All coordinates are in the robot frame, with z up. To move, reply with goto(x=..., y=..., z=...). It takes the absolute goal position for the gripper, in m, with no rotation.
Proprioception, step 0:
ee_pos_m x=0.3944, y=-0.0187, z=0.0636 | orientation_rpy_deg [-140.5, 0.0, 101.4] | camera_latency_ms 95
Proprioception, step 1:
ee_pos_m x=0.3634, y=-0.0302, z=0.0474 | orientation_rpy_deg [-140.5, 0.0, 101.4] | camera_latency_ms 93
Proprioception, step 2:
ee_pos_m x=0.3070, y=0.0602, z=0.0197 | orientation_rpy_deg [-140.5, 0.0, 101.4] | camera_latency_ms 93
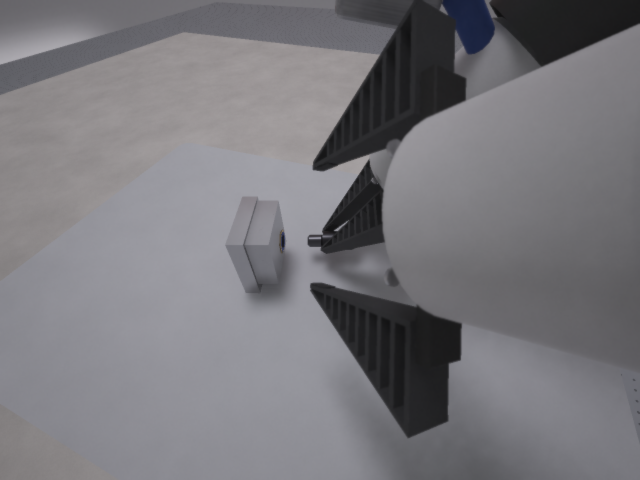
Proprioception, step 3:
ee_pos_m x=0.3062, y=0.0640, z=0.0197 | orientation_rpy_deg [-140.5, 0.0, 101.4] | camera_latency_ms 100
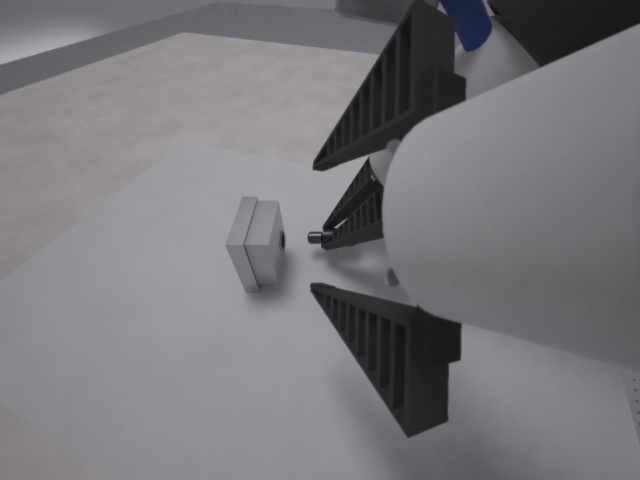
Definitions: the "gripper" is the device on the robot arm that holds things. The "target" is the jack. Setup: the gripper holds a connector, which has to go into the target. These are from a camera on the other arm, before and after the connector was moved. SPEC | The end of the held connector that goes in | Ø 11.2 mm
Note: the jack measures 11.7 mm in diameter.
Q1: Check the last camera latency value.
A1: 100 ms

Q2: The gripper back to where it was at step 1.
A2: goto(x=0.3634, y=-0.0302, z=0.0474)
